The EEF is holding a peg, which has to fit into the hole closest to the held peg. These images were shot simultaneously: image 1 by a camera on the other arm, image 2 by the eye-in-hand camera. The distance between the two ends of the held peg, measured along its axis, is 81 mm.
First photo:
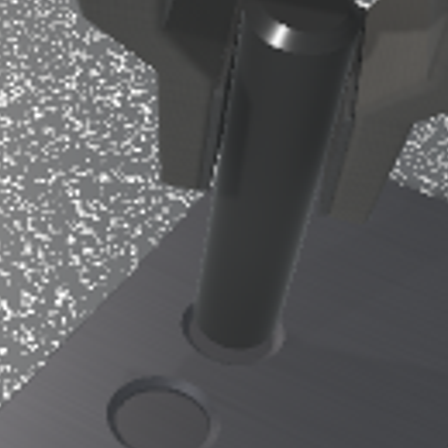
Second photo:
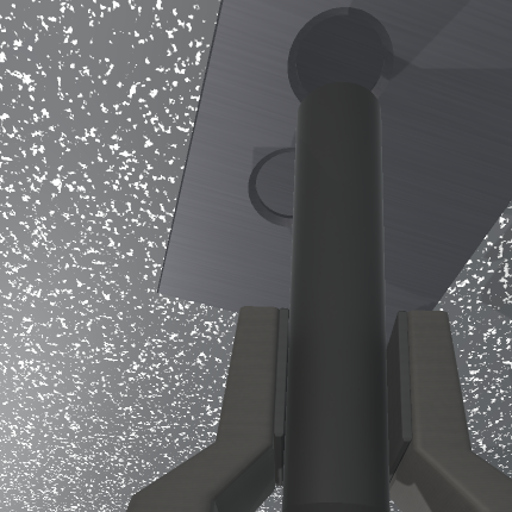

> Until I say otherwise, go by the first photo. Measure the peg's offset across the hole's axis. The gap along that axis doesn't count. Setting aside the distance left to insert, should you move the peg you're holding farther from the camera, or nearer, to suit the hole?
Farther

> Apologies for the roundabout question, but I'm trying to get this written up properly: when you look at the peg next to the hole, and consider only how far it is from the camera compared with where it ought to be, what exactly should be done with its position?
Move it farther from the camera

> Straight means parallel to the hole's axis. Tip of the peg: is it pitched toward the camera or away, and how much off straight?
Away, 16°
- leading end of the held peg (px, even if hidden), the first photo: (235,317)
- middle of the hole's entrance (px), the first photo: (233,328)
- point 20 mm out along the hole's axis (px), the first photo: (250,251)
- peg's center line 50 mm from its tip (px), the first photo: (273,150)
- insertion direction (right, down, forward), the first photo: [-0.11, 0.88, 0.46]
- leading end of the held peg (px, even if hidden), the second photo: (338,109)
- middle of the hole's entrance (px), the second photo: (340,66)
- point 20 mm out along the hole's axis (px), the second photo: (342,120)
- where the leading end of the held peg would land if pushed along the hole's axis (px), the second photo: (337,91)
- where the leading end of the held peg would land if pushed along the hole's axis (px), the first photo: (229,344)

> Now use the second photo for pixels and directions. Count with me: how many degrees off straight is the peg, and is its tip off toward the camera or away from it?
16 degrees, toward the camera.

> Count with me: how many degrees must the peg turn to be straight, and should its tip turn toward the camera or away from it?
16 degrees, away from the camera.

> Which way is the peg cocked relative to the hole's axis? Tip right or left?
right

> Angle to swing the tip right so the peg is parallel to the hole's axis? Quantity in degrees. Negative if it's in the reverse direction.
-2
